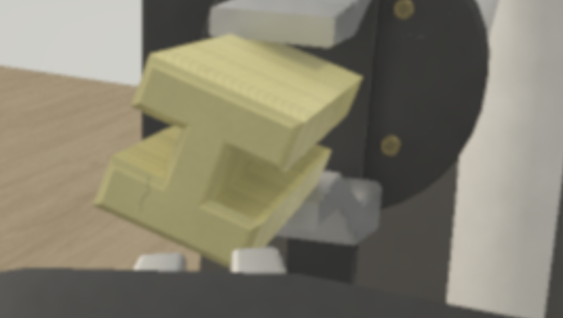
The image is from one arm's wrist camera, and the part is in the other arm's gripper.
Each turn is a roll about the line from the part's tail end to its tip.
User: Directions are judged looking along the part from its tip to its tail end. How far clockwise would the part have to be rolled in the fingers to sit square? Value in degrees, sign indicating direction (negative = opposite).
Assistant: -17.7

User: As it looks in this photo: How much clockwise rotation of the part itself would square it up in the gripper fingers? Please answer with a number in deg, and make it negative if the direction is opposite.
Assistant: -17.7

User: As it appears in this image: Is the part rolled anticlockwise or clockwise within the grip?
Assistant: clockwise

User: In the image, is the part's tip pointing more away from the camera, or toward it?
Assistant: toward
